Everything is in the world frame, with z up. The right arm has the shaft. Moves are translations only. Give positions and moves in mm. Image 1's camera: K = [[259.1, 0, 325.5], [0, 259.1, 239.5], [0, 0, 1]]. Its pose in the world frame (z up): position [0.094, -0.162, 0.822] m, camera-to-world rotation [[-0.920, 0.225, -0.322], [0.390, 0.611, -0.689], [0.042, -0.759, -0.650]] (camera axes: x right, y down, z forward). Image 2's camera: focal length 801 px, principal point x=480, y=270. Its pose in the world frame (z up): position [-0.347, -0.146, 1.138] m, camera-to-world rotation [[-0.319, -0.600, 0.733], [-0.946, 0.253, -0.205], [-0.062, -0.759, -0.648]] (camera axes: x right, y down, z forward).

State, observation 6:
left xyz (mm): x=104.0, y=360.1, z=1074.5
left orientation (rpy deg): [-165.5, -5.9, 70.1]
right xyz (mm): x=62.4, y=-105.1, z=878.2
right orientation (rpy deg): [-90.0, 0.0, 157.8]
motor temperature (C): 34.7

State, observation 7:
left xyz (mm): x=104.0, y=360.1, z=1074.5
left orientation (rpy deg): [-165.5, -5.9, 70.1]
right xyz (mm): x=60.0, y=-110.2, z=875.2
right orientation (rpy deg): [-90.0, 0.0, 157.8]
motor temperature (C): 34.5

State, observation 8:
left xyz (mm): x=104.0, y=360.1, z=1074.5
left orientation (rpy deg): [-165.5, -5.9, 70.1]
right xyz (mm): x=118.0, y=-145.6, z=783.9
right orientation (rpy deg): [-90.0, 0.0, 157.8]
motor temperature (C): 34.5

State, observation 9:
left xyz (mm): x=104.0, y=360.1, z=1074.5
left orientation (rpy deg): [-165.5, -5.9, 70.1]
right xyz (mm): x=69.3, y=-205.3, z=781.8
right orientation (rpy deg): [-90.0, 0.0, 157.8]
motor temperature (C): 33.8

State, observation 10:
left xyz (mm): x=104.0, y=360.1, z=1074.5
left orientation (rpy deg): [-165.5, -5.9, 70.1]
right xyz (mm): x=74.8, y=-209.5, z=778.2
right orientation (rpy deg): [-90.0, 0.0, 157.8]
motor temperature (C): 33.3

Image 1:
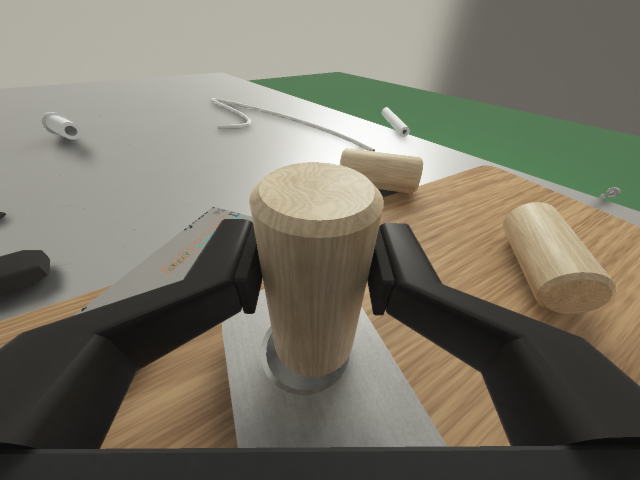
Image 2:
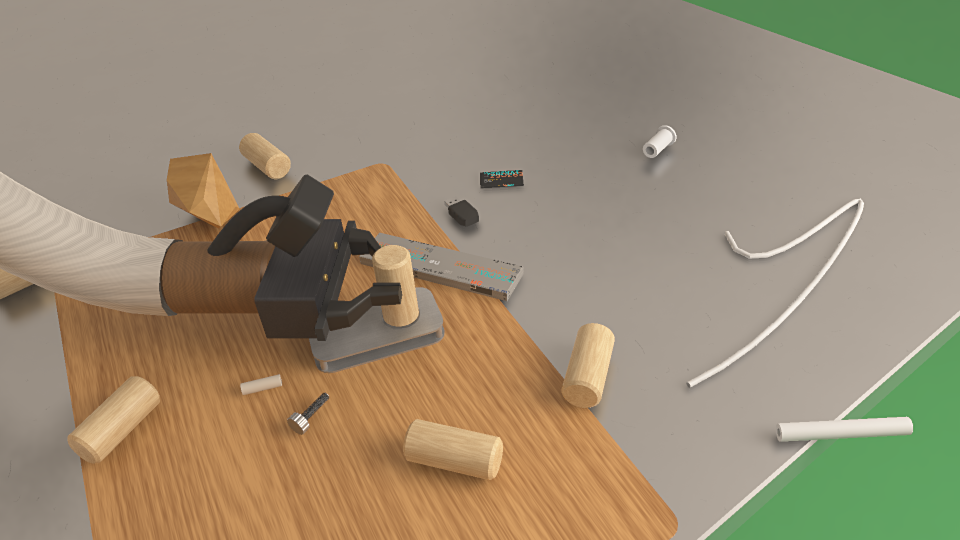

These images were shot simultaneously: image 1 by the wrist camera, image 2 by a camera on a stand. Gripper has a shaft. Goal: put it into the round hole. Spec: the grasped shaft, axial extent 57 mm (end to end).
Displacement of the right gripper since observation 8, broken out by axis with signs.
x=-43.2, y=-63.9, z=-5.7
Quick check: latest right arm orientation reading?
[-90.0, 0.0, 157.8]
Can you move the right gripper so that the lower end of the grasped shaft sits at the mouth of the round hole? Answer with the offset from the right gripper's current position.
x=3.1, y=0.6, z=-1.9
